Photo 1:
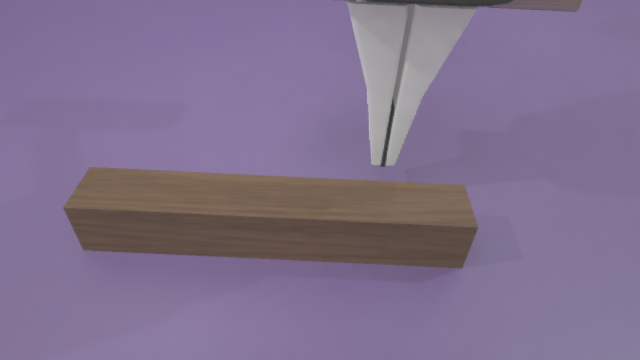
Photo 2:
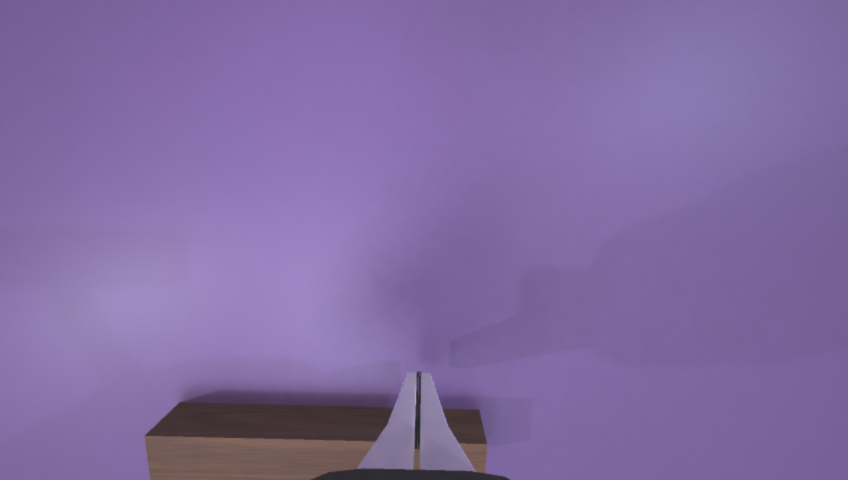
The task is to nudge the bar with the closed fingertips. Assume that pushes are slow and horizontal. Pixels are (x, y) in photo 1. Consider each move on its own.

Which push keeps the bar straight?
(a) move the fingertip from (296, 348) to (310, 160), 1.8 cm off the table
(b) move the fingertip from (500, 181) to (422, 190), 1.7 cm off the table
(b)

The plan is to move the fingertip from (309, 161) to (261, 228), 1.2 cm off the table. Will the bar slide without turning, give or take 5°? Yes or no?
Yes

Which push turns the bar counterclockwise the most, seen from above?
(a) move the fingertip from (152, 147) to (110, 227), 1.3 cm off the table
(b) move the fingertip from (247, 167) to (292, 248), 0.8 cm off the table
(a)

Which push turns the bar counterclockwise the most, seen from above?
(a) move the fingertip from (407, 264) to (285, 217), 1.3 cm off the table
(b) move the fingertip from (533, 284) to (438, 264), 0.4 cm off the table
(a)

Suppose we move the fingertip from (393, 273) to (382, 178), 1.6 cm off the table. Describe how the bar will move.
It slides, and turns counterclockwise by about 25° (seen from above).

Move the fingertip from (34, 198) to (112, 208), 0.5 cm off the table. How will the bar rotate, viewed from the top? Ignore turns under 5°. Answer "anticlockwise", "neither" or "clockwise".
neither
